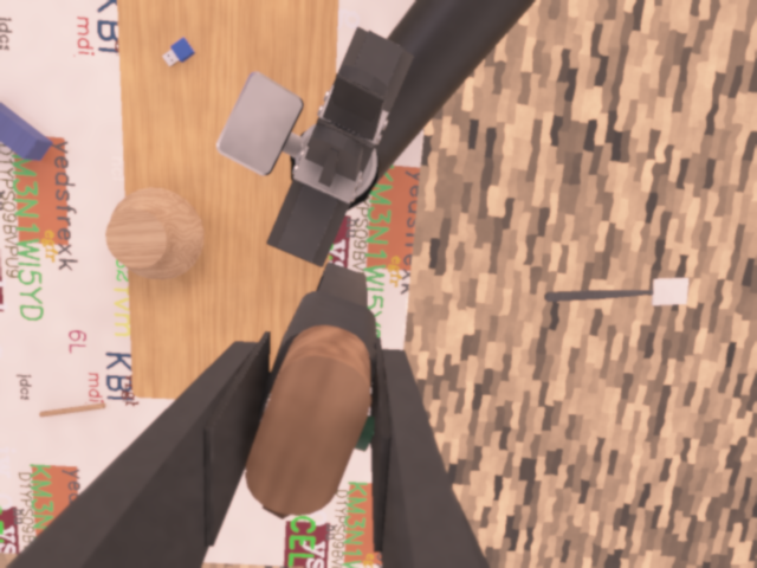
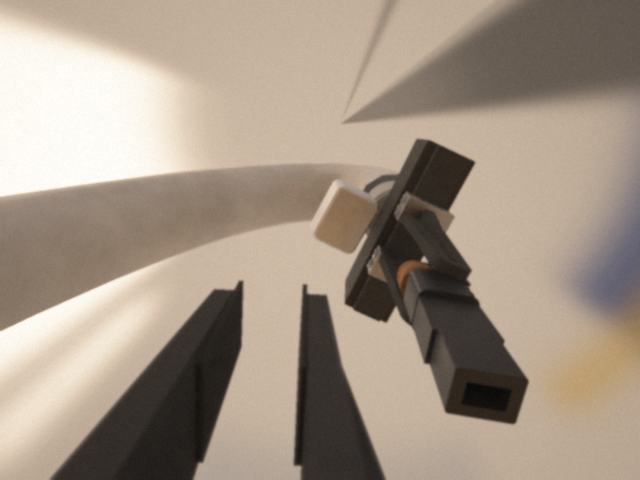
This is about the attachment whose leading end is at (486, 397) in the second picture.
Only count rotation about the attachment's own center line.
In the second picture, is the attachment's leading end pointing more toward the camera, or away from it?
Toward

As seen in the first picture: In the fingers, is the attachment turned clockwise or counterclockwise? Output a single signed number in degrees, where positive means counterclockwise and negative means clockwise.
-17
